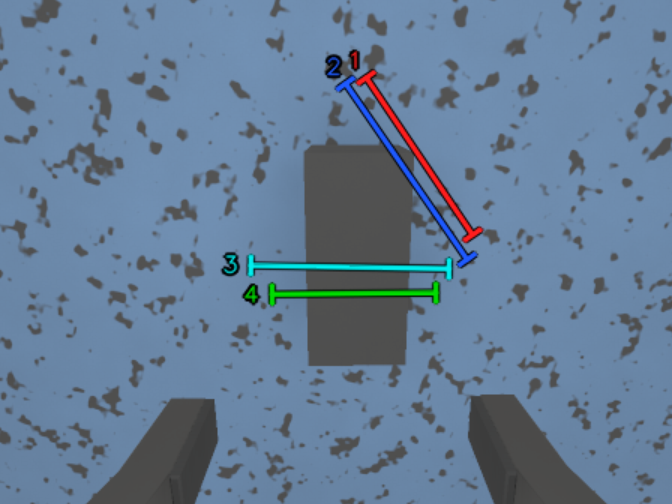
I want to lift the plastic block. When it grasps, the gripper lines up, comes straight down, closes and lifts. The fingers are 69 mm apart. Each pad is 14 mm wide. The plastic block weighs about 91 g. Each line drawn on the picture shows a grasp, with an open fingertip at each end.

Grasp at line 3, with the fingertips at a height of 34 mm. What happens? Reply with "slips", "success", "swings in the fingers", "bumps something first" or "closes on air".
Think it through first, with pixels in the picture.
Open fingertips: (250, 265) and (449, 268)
Way in: clear.
The fingers overlap it by 3 mm from their tips.
Width at the pads: 35 mm
Once gripped, the pads press on it head-on.
Weight: about 91 g
Center of mass: (355, 249), 2 mm horizontally from the middle of where it's gripped
The pads can hold that.
Answer: success
